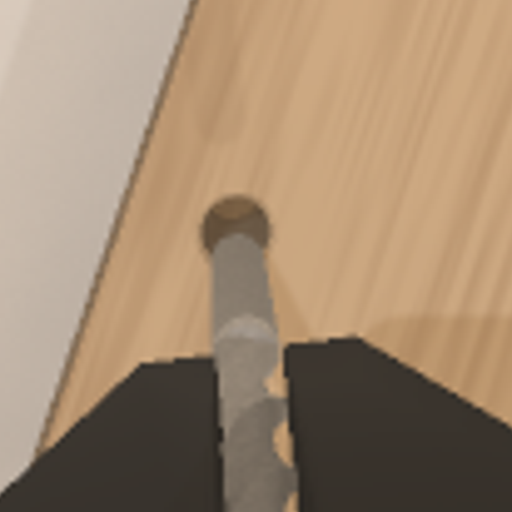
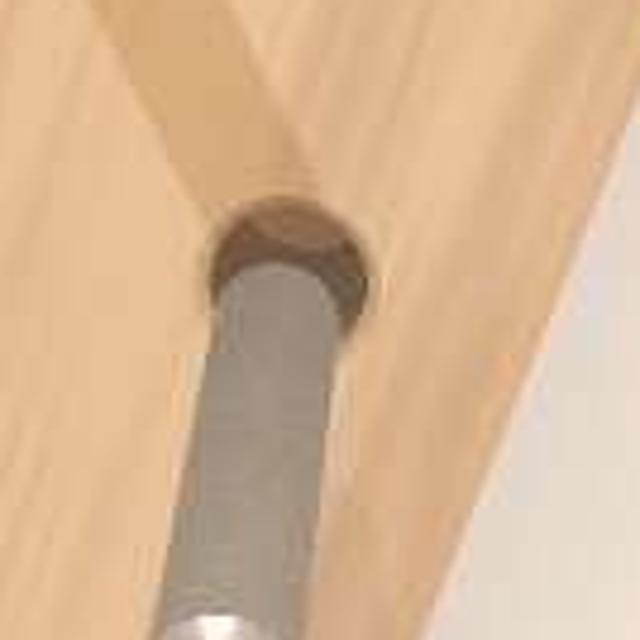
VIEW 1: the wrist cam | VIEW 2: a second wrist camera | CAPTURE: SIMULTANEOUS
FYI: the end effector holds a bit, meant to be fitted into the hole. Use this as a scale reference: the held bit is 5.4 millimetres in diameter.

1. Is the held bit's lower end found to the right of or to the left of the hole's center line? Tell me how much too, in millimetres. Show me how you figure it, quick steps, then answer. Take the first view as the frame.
Leading end at (237, 260), hole at (236, 233)
Gap along the axis ≈ 7.1 mm
Pushed straight in, it lands at (235, 240)
Its miss has a component of 0.8 px to the left
Scale that way ≈ 9.72 px/mm
Offset = 0.8 / 9.72 = 0.1 mm
Answer: 0.1 mm left

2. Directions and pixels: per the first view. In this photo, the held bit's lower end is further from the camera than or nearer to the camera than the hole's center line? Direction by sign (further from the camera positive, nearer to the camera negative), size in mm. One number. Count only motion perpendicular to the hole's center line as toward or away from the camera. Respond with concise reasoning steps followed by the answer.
The first view: leading end at (237, 260), hole at (236, 233)
The second view: leading end at (278, 318), hole at (287, 288)
Let g be the gap along the axis, d the offset away from the first view's camera, and s the offset to the right in the first view
s ≈ -0.1 mm
In the first view it looks 2.7 mm out along the axis: 0.27 g + 0.96 d = 2.7
In the second view it looks 1.3 mm out along the axis: 0.29 g - 0.92 d + 0.26 s = 1.3
Solving: g = 7.1 mm, d = 0.8 mm
Answer: 0.8

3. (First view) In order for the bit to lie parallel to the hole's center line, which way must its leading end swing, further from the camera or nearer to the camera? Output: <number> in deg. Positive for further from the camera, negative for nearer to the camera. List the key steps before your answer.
If it were straight, the bit would be seen about 17° from end-on
It's seen about 12° from end-on
Its tail end leans 17 - 12 = 5° nearer to the camera, so its leading end points further from the camera
Answer: -5
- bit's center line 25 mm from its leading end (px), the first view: (243, 324)
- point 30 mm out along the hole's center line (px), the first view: (244, 333)
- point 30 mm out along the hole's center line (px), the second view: (238, 523)
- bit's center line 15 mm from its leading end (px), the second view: (255, 465)
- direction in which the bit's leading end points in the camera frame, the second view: [0.01, -0.54, 0.84]
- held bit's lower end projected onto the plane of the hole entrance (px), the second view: (287, 271)
